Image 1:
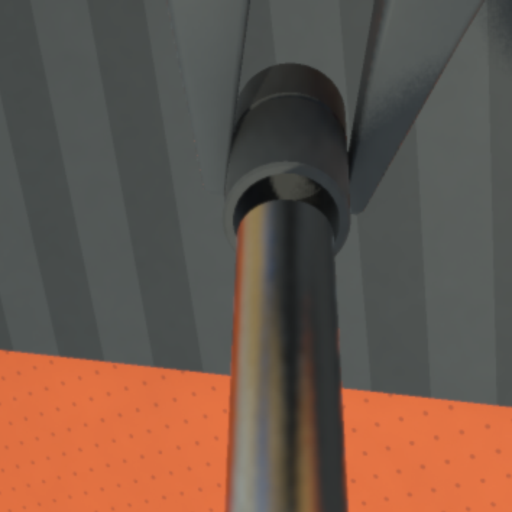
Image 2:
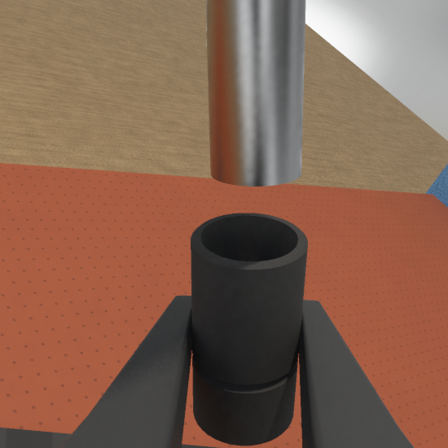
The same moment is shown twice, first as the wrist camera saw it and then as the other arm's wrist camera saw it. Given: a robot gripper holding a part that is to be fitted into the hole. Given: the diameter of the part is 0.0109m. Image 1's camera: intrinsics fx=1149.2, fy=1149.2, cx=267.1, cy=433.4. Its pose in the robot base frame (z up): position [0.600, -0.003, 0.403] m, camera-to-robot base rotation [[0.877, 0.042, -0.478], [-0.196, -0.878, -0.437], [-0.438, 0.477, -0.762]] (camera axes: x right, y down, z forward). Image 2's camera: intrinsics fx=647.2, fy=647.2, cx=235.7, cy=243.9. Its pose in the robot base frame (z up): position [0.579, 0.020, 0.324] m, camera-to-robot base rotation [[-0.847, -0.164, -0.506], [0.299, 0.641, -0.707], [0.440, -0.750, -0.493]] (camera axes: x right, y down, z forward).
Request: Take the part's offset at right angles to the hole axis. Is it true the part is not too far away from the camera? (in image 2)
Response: Yes
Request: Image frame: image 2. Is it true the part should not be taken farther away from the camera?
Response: No
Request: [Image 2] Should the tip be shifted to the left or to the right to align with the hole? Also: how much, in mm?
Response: Left, 0.5 mm
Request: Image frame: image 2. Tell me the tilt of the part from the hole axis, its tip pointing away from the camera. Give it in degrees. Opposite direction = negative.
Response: -6.0
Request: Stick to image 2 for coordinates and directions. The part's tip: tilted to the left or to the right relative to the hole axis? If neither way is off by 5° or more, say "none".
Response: none
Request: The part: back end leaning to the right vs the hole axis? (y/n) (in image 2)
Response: No
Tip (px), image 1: (285, 240)
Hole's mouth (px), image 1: (286, 222)
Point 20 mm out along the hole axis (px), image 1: (282, 314)
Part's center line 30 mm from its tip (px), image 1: (286, 431)
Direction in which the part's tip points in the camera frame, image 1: [0.01, -0.72, 0.70]
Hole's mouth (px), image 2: (249, 237)
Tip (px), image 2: (255, 172)
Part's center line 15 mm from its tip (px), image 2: (255, 43)
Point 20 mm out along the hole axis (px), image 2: (254, 88)
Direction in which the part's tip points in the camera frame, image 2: [0.01, 0.92, 0.38]
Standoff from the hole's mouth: 10.7 mm
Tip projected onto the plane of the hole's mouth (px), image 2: (252, 250)
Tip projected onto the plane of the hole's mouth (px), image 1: (286, 194)
